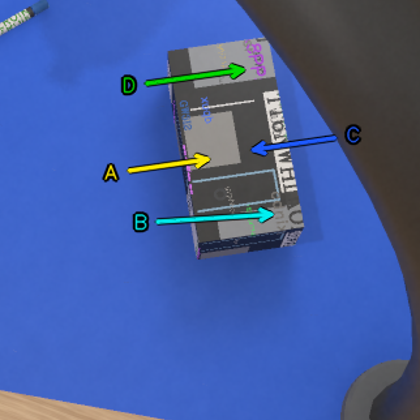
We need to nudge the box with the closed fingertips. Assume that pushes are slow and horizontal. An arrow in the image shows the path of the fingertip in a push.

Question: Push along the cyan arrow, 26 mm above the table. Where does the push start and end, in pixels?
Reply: From (157, 221) to (271, 214)

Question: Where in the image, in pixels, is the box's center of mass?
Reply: (231, 149)

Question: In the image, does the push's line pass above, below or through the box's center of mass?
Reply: Below it

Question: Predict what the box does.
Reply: It slides, and turns counterclockwise by about 45° (seen from above).
